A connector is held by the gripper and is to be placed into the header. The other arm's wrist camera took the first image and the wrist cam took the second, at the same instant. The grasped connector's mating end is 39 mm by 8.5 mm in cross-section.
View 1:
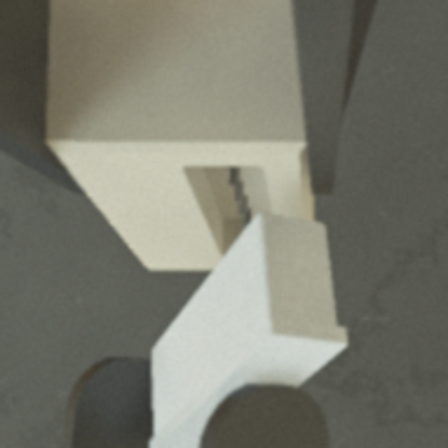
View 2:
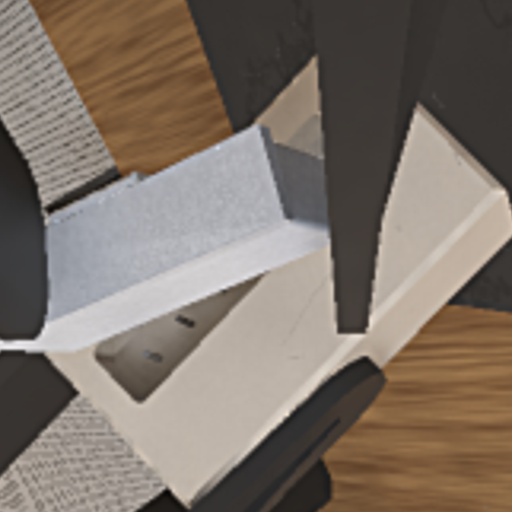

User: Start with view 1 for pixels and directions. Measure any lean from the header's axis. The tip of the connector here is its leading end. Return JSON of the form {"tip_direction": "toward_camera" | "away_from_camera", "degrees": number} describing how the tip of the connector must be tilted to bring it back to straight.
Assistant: {"tip_direction": "toward_camera", "degrees": 16}

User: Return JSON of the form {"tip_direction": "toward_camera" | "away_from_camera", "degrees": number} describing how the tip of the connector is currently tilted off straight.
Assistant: {"tip_direction": "away_from_camera", "degrees": 16}

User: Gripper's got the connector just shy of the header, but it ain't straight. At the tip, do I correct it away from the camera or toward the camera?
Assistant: Toward

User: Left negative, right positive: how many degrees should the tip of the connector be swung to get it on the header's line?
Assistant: 4°

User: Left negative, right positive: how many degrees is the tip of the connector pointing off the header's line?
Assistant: -4°

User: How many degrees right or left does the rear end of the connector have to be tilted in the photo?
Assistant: 4° left.

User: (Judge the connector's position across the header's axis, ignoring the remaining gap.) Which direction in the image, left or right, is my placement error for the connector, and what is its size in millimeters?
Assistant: Left, 1.3 mm

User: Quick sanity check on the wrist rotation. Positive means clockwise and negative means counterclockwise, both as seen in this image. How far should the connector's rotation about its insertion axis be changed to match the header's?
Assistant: -29°

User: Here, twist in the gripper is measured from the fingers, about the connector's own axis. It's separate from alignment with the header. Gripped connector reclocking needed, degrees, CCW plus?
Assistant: -16°

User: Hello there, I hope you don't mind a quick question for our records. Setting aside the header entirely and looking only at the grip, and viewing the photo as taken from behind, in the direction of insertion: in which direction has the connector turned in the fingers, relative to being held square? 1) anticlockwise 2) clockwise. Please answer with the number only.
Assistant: 1

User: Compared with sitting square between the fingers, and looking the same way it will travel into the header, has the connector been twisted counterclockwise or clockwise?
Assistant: counterclockwise

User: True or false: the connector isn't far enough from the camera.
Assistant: True

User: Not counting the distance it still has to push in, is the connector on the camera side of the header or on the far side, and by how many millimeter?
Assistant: On the camera side, 1.8 mm.
